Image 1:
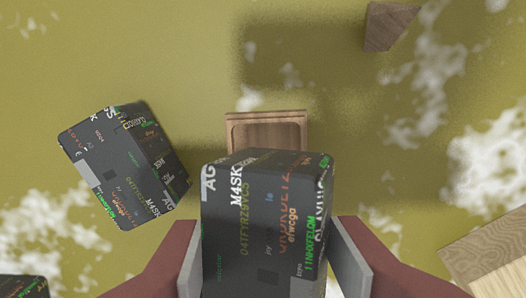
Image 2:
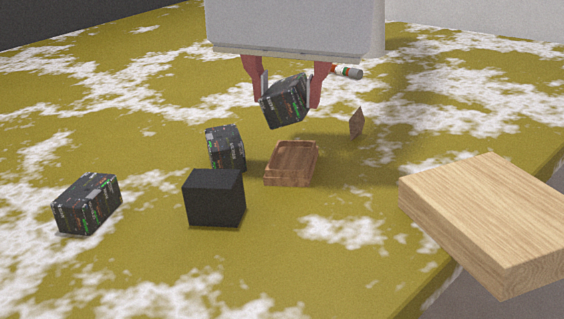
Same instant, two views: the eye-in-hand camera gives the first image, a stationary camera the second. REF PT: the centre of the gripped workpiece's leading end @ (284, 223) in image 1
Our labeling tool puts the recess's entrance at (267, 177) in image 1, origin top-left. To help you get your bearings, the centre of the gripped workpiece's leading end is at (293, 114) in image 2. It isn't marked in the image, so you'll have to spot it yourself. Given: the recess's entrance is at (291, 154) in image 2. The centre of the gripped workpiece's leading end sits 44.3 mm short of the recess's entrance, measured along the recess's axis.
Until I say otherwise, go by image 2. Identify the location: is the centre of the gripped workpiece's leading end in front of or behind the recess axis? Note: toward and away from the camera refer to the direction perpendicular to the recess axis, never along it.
In front
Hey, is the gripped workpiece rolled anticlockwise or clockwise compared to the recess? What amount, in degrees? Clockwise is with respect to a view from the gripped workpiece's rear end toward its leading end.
3° clockwise
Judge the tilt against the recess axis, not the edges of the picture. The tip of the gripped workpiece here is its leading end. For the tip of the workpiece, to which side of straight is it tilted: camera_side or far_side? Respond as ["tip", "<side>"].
["tip", "camera_side"]
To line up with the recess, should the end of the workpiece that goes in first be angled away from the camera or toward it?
away
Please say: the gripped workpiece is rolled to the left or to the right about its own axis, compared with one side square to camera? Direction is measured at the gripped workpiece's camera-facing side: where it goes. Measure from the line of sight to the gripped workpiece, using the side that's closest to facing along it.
Left
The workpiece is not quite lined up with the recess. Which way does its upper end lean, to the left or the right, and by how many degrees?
To the left, 17°
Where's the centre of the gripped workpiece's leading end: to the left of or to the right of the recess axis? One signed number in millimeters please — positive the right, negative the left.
+5.7
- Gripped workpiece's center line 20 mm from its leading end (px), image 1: (266, 251)
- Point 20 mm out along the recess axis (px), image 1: (267, 192)
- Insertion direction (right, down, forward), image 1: [0.01, -0.25, 0.97]
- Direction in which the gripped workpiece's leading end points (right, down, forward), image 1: [0.33, -0.17, 0.93]
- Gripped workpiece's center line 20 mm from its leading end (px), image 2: (285, 95)
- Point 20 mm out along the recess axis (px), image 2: (289, 136)
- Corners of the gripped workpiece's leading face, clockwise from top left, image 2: (286, 109), (315, 100), (302, 121), (270, 130)
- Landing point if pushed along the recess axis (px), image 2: (297, 156)
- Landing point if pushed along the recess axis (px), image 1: (280, 181)
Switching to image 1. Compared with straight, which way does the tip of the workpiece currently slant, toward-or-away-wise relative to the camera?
Away from the camera
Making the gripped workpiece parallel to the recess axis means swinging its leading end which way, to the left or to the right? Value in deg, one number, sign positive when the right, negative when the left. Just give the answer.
-19
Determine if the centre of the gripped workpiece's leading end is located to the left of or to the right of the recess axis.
Right
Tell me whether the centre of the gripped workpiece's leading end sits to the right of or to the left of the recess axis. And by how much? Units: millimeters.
6.4 mm right
